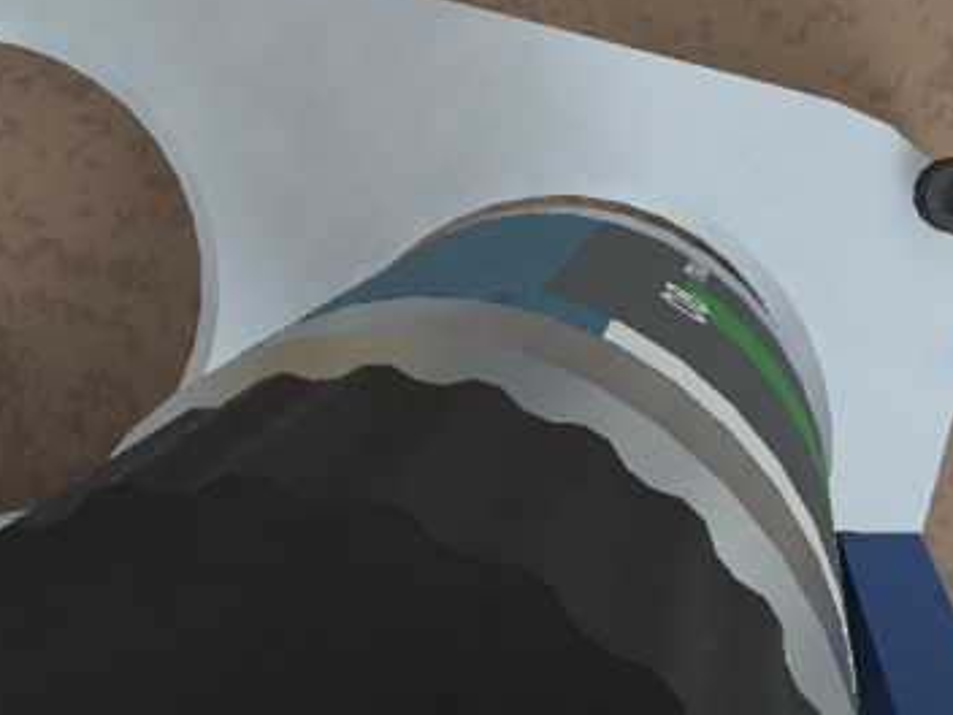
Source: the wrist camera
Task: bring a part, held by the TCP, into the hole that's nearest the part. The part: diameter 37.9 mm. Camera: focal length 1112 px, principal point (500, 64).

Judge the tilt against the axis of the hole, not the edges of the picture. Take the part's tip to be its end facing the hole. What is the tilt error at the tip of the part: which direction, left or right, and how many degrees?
Right, 13°
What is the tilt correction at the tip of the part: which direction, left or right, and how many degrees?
Left, 13°
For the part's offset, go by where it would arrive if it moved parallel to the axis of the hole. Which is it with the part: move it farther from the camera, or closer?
Move it farther from the camera, 5.2 mm.
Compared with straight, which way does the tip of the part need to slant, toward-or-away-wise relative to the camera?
Toward the camera
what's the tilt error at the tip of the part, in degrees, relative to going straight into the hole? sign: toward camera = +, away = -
-2°
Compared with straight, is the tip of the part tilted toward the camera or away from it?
The tip is tilted 2° away from the camera.
